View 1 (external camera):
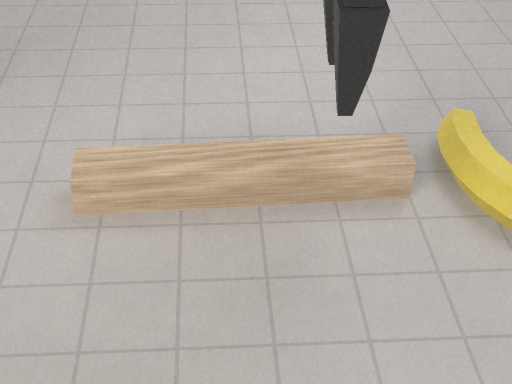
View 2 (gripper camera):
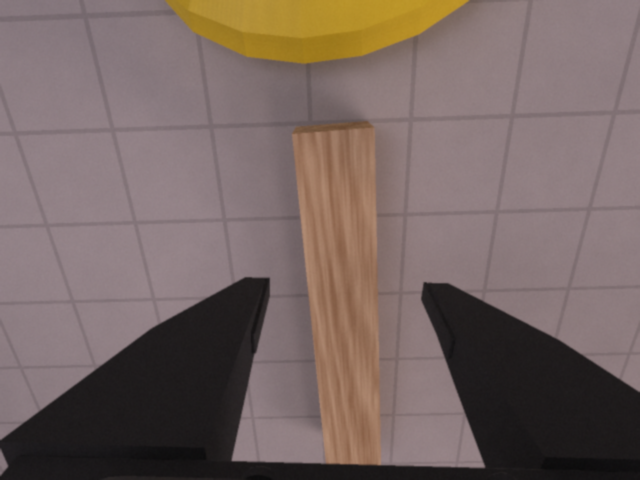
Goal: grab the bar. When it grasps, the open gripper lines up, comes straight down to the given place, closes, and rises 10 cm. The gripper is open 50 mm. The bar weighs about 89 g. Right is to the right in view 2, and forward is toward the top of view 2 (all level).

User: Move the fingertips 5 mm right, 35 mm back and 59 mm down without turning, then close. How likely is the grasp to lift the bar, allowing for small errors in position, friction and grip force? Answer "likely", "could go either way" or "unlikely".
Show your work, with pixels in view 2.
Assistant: Open fingertips: [299, 287] and [397, 290]
Their height above the table: 8 mm
Way in: clear.
The fingers overlap it by 16 mm from their tips.
Width at the pads: 32 mm
Once gripped, the pads press on it about 5° from head-on.
Weight: about 89 g
Center of mass: [344, 319], 16 mm horizontally from the middle of where it's gripped
The pads can hold that.
Answer: likely
